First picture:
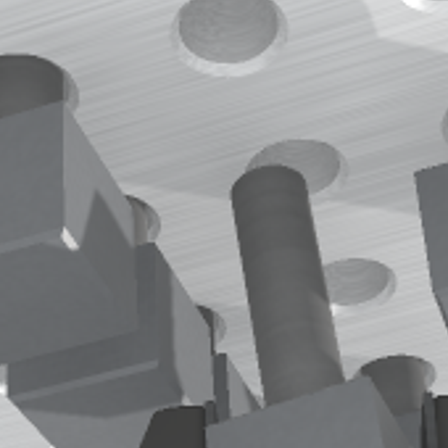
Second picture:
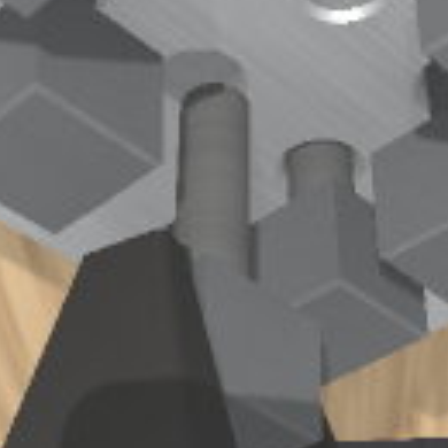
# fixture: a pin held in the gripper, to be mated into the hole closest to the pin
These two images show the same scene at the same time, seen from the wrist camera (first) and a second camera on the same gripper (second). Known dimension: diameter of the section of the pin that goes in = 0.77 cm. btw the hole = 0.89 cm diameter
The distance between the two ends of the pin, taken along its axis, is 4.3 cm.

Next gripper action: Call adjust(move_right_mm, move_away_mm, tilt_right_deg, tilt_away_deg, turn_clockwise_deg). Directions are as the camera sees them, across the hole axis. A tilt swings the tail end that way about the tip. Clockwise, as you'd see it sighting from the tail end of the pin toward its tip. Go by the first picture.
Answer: adjust(2.9, -0.3, -4, 0, 0)
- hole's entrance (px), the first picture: [296, 175]
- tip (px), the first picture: [268, 191]
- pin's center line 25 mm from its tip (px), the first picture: [306, 400]
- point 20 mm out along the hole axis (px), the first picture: [314, 339]
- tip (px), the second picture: [215, 108]
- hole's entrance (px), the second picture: [199, 83]
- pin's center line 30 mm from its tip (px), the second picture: [208, 327]
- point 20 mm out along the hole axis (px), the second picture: [200, 230]
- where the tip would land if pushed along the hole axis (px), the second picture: [215, 98]
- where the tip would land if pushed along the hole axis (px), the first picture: [267, 180]
